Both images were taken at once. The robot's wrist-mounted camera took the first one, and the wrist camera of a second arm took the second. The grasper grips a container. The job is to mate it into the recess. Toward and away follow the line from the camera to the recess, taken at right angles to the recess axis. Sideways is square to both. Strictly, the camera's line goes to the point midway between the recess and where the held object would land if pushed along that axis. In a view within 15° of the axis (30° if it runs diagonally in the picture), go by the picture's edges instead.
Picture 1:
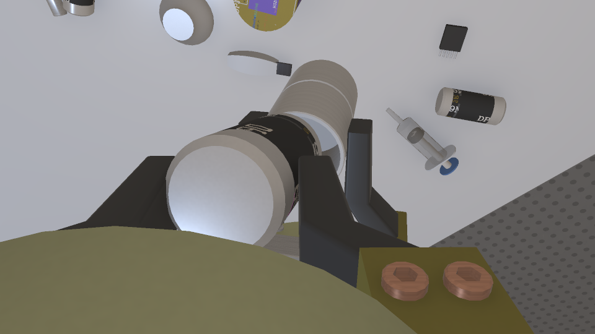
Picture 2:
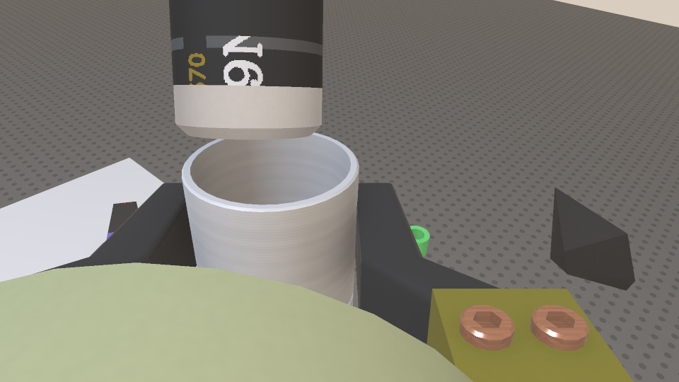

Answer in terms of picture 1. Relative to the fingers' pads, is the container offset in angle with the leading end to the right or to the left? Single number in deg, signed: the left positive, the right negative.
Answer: -12
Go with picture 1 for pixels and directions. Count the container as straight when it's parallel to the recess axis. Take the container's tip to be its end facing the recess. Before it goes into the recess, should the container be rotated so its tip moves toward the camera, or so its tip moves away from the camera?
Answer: It should be rotated so its tip moves toward the camera.
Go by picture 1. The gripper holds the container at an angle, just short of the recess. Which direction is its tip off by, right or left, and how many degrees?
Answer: Right, 7 degrees
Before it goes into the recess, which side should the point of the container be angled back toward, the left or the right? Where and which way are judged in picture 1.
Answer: It should be angled back toward the left.
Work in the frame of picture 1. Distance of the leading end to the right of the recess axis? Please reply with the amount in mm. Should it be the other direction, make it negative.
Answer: -5
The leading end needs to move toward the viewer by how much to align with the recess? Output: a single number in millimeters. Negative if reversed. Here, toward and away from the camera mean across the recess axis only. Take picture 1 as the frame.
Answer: -1
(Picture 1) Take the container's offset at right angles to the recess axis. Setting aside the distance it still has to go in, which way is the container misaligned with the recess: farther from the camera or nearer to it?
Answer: Nearer
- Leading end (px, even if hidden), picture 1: (283, 151)
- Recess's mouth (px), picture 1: (298, 154)
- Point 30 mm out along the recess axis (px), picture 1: (278, 205)
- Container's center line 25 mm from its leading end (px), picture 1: (263, 167)
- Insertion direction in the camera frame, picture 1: [0.20, -0.52, 0.83]
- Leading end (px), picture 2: (250, 134)
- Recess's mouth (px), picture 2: (272, 162)
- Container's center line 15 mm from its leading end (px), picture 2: (249, 52)
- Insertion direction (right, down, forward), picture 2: [-0.02, 0.86, 0.51]
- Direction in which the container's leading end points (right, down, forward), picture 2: [-0.02, 0.98, 0.20]
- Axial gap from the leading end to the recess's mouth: 4 mm
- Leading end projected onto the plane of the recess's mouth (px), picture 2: (252, 154)
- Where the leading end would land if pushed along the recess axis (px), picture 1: (286, 145)
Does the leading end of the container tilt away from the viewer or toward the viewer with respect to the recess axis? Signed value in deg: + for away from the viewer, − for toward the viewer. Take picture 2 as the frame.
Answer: -19
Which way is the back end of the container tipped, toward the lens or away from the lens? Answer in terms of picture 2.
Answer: Away from the lens
